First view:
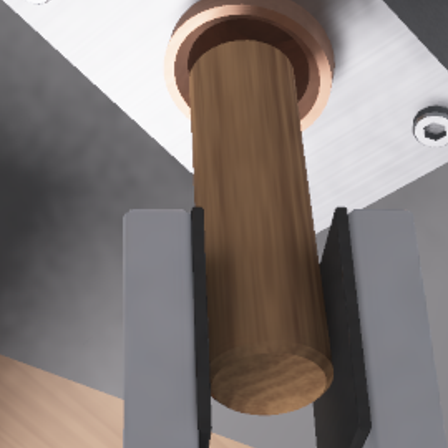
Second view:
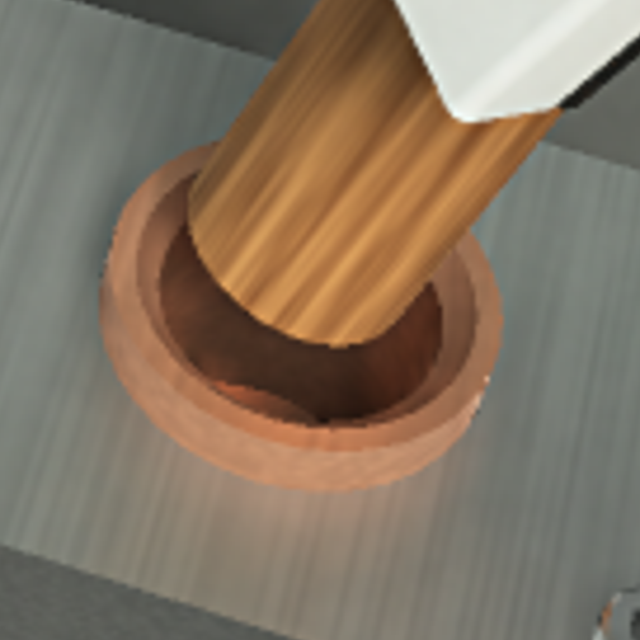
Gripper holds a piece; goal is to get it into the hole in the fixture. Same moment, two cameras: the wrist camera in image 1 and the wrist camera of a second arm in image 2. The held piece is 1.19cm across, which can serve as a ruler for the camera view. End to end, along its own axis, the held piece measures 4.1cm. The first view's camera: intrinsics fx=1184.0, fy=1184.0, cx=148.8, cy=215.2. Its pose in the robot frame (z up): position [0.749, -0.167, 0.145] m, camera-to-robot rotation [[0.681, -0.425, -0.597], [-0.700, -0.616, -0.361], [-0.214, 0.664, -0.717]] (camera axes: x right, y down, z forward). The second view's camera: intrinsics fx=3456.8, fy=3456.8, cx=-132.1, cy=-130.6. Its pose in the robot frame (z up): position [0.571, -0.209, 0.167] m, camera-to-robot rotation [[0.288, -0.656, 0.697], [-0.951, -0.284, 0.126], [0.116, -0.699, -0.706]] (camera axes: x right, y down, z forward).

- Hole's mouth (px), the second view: (306, 286)

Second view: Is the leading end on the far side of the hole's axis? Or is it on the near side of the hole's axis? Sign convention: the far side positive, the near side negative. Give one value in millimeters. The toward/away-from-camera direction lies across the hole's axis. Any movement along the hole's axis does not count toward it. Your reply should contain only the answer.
1

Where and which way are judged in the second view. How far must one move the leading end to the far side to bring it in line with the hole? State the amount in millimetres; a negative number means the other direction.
-1
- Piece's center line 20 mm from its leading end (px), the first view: (252, 208)
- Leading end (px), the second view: (292, 252)
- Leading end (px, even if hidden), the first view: (241, 75)
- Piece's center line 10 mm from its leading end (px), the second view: (385, 127)

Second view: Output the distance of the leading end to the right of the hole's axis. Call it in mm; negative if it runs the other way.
-1

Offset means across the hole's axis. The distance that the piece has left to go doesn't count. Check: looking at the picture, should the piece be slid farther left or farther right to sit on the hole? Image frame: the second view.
Farther right

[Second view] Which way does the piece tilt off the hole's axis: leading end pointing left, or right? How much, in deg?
13° left
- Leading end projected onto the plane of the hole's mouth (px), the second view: (286, 271)
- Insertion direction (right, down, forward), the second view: [-0.12, 0.70, 0.71]
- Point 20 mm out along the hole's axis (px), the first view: (215, 190)

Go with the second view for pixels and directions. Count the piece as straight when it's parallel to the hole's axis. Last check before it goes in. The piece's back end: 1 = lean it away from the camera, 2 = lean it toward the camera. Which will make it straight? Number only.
2

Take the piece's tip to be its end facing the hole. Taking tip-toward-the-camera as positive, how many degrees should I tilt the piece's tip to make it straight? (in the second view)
-5 degrees
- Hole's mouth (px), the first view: (246, 77)
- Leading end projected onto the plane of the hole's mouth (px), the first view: (243, 68)

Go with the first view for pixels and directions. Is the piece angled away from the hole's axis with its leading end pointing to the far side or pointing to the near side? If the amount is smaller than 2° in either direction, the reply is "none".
Near side

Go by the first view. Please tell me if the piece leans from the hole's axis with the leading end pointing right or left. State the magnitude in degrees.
14° left
